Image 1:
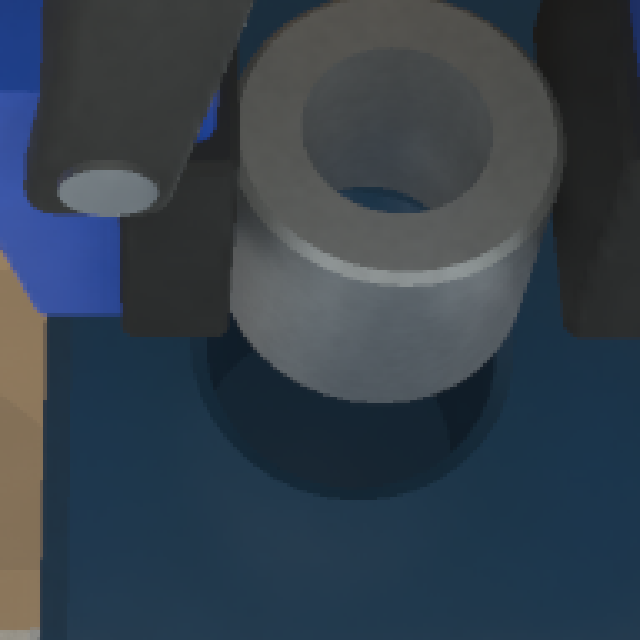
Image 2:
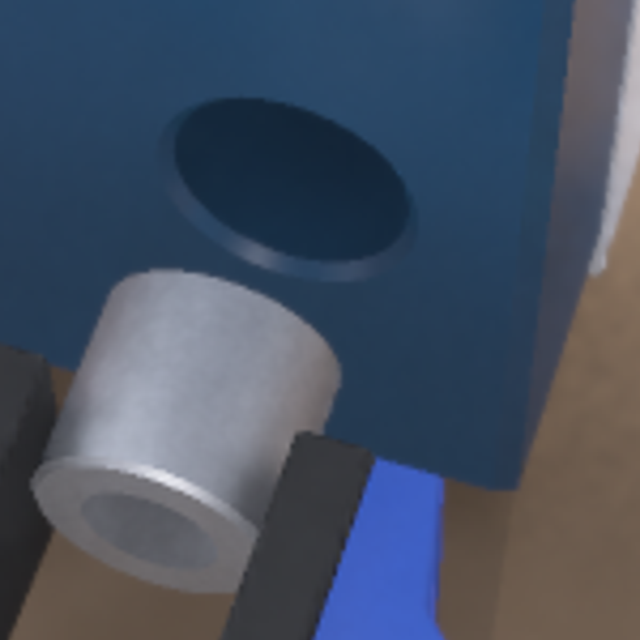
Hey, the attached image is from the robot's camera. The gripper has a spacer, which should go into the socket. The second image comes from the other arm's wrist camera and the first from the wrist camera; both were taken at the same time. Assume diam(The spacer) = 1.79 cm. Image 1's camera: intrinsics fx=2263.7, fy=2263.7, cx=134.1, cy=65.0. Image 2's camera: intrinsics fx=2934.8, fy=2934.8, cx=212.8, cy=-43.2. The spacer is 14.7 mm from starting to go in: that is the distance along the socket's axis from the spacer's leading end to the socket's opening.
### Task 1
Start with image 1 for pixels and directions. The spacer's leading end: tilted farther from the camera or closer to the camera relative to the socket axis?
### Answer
Closer
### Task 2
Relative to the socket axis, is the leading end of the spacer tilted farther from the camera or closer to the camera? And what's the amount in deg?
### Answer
5 degrees closer
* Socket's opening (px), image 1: (351, 341)
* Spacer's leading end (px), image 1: (371, 262)
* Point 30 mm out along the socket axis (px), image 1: (397, 157)
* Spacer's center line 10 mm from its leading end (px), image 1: (387, 181)
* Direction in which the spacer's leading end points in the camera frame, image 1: [0.00, 0.52, 0.85]
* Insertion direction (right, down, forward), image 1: [0.01, 0.43, 0.90]
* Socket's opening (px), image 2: (286, 191)
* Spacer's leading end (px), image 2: (223, 342)
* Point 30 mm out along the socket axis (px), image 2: (151, 515)
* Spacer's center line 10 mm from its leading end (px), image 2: (177, 460)
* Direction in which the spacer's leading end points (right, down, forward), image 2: [0.33, -0.76, 0.56]
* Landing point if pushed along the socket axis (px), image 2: (286, 191)
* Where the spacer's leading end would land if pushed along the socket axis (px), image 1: (351, 342)
